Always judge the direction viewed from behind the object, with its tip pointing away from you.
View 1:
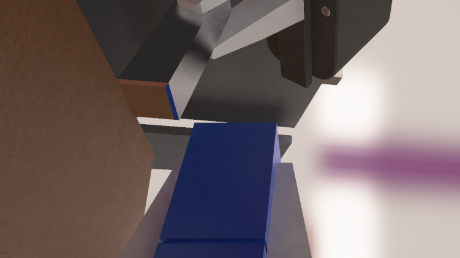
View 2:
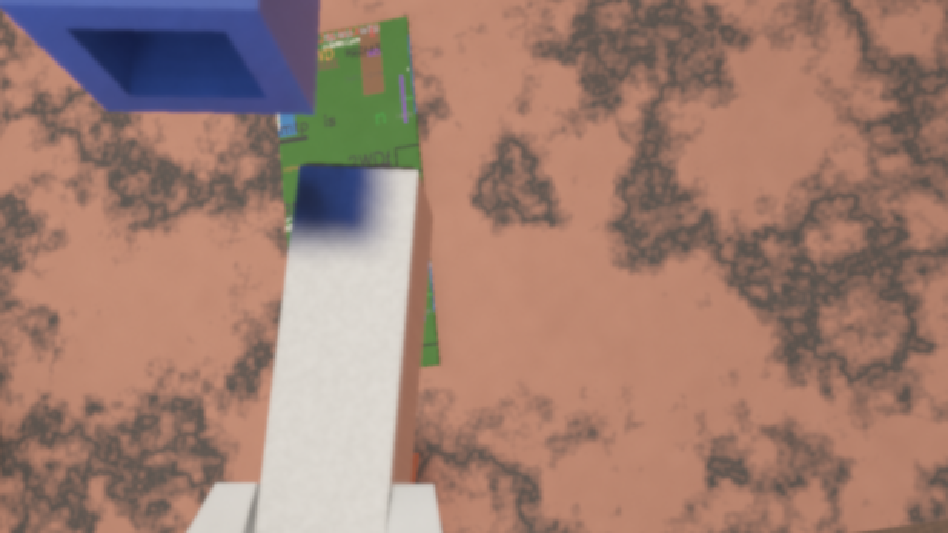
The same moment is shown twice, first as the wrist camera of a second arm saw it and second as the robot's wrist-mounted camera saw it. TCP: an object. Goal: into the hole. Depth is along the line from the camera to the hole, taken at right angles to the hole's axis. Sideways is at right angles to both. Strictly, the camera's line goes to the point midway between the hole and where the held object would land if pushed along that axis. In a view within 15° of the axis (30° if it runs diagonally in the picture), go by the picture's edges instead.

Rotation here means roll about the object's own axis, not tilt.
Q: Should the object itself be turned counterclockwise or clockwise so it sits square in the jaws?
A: Clockwise
